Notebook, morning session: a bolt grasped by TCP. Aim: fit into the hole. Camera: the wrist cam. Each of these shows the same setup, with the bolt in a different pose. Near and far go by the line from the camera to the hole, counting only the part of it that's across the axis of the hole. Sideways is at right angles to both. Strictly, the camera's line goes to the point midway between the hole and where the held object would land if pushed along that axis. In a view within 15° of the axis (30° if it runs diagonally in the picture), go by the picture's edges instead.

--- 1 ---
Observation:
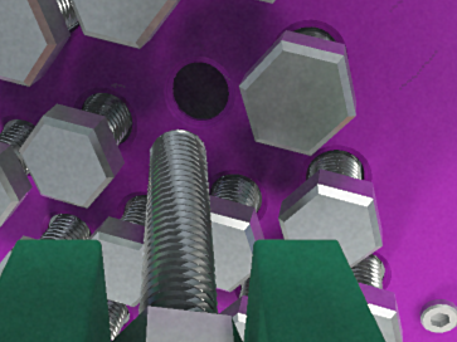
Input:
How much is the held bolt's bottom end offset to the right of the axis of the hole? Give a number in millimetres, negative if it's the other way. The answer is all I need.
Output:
-0.1
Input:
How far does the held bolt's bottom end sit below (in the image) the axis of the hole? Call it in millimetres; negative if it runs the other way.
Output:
+4.3
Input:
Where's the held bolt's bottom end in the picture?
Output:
(178, 154)
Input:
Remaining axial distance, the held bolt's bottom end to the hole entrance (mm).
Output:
12.7 mm

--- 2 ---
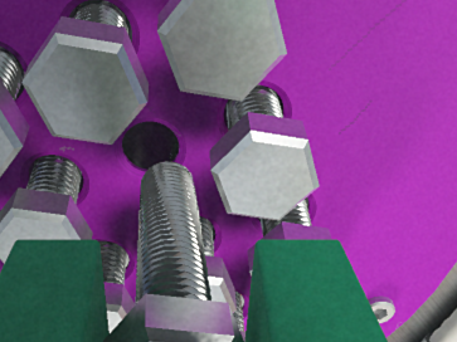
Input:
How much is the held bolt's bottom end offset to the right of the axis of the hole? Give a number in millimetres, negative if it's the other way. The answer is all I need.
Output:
+2.8
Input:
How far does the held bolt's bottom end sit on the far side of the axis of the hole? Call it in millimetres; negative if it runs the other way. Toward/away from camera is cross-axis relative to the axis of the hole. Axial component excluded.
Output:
+0.5
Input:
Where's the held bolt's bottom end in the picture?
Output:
(167, 186)
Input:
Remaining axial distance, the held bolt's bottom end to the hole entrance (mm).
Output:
8.8 mm

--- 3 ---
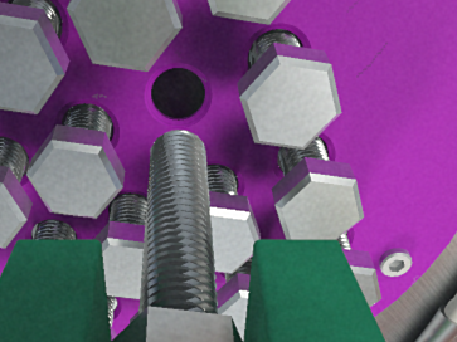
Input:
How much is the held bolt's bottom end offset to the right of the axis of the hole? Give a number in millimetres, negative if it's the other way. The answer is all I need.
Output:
0.0
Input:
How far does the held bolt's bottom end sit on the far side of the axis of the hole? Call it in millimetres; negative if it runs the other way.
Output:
0.0
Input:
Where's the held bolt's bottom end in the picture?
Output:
(178, 154)
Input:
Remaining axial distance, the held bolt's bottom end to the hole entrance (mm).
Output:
19.2 mm

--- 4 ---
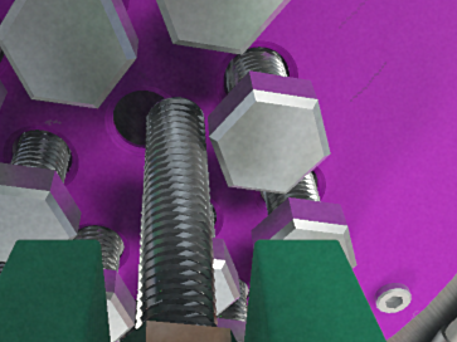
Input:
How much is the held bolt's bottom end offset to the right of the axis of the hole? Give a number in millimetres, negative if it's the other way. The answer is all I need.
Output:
+4.3
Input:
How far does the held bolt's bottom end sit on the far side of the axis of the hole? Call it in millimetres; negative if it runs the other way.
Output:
-2.8
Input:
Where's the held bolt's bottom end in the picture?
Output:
(175, 121)
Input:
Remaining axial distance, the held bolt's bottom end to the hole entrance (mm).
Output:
4.3 mm

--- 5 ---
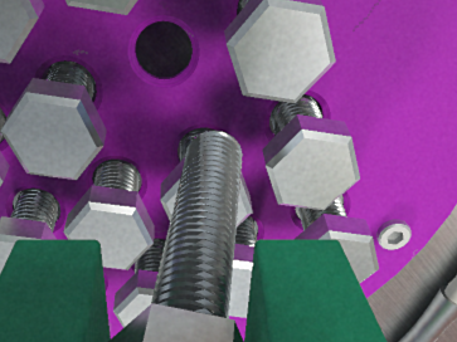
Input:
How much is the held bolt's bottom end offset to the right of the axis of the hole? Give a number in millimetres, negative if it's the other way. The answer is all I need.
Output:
+7.0
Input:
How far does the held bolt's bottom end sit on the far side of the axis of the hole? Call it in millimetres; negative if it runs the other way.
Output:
+7.6
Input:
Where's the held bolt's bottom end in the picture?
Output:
(214, 155)
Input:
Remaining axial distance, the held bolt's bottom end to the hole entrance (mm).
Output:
18.7 mm

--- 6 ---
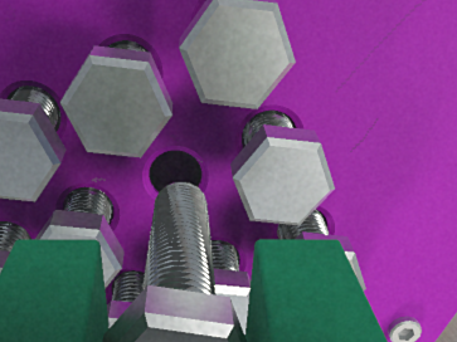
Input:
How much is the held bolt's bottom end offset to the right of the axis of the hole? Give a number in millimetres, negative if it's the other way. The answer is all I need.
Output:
+0.9
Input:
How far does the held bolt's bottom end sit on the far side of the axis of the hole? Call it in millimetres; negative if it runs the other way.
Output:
-1.3
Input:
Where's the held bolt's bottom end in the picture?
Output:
(180, 206)
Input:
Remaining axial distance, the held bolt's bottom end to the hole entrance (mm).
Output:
13.2 mm

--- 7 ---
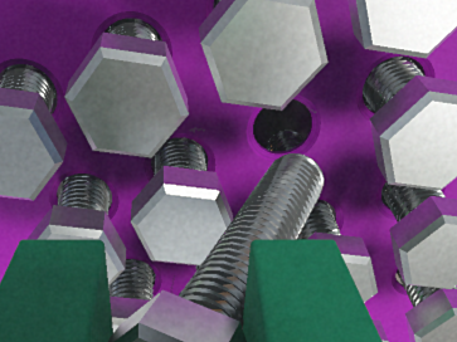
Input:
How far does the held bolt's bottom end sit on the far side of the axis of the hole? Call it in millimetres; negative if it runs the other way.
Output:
+2.1
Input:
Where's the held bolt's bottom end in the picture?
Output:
(295, 179)
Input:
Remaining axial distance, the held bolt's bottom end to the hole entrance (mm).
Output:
10.7 mm

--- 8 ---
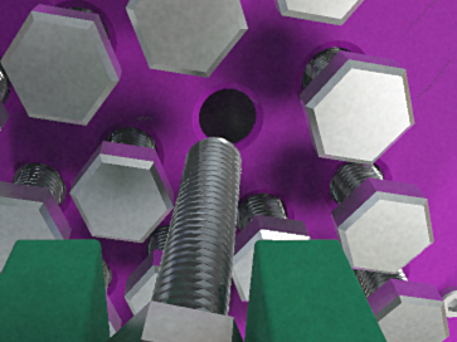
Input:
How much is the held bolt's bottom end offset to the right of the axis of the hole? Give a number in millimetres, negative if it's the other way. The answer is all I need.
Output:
-3.0
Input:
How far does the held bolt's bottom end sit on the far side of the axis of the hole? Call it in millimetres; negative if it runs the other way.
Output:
+1.6
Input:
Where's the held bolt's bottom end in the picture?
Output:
(213, 161)
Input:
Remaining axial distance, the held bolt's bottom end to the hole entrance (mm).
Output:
11.9 mm
